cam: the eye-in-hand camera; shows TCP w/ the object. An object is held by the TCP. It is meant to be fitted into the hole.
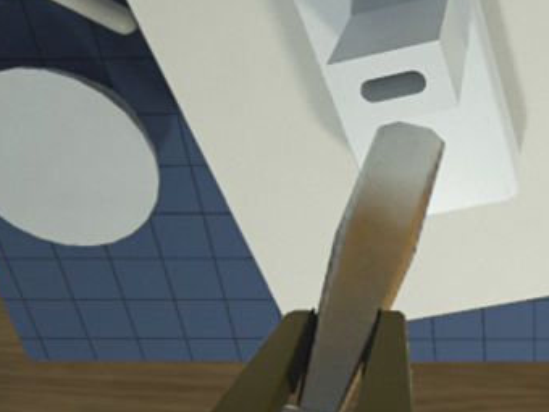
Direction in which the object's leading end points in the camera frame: [0.12, -0.64, 0.76]
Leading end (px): (414, 129)
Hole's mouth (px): (392, 86)
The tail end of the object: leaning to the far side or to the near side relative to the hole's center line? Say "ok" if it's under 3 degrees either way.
Far side
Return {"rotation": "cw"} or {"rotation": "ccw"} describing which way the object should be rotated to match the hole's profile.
{"rotation": "ccw"}
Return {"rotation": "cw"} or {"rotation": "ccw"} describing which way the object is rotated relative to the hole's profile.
{"rotation": "cw"}
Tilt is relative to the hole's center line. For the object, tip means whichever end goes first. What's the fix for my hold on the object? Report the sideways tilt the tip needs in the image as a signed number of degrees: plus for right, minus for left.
-3°
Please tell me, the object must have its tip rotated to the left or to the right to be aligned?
To the left.
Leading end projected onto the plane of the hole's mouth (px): (425, 83)
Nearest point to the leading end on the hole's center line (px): (378, 133)
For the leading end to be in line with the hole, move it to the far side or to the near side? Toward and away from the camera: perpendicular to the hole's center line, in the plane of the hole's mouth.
Far side
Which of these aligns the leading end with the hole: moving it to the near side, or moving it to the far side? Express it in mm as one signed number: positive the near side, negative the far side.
-3.7
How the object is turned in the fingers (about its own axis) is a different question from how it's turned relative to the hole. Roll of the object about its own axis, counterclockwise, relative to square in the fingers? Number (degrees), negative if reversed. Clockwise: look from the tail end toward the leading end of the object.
-12
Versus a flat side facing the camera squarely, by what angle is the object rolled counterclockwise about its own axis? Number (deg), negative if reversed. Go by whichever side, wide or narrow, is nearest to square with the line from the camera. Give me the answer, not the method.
8
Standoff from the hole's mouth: 26.3 mm
